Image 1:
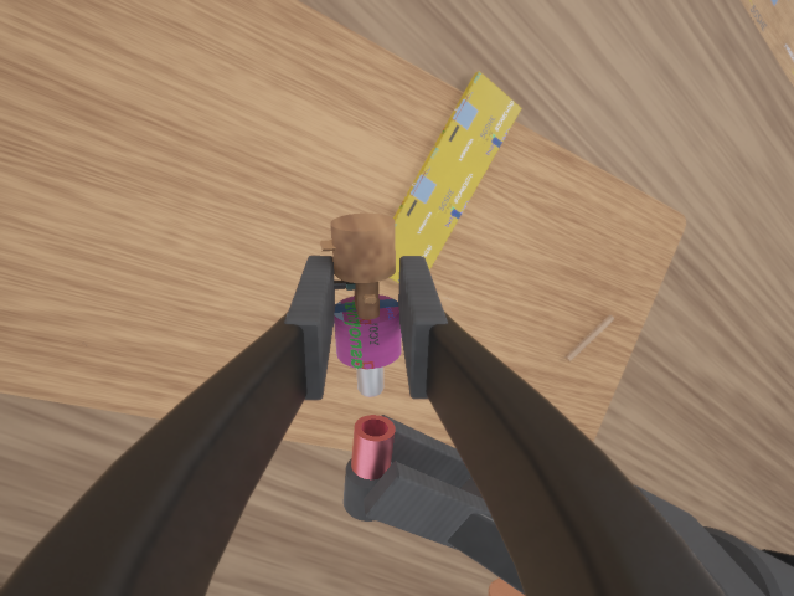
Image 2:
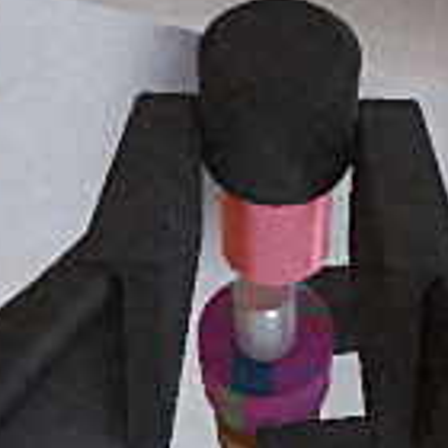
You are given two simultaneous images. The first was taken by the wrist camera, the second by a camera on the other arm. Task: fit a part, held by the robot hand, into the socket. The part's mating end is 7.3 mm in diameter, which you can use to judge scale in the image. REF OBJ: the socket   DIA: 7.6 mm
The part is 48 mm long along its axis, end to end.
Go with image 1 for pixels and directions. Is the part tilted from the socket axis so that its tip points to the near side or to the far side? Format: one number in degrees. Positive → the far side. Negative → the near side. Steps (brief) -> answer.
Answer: Tip at (371, 390)
30 mm back along its center line: (366, 290)
If it were straight, that would be at (380, 289)
The difference has a component of 1.9 px to the near side
At about 1.53 px/mm, that's 1.9 / 1.53 = 1.2 mm
Its rear end leans asin(1.2 / 30) = 2° that way, so its tip points to the far side
Final answer: 2

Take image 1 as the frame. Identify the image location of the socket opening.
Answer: (374, 427)

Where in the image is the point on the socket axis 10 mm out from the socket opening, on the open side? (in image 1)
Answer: (377, 398)

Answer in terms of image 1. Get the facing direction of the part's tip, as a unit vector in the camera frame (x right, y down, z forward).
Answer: [0.02, 0.90, 0.43]

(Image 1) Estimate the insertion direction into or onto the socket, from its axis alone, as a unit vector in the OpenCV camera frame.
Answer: [-0.10, 0.92, 0.39]

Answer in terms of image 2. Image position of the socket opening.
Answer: (274, 240)

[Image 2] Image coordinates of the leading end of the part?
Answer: (264, 288)

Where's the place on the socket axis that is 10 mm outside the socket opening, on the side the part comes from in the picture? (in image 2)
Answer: (273, 292)

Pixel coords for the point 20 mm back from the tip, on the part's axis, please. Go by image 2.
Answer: (266, 358)

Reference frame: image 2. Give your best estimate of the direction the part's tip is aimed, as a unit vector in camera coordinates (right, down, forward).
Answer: [0.02, -0.49, -0.87]

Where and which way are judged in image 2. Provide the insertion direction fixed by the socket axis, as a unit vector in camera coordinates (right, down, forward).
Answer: [0.04, -0.60, -0.80]

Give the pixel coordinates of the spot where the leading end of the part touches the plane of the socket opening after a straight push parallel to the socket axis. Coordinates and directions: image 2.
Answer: (265, 226)

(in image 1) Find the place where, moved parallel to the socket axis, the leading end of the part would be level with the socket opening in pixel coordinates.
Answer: (367, 425)
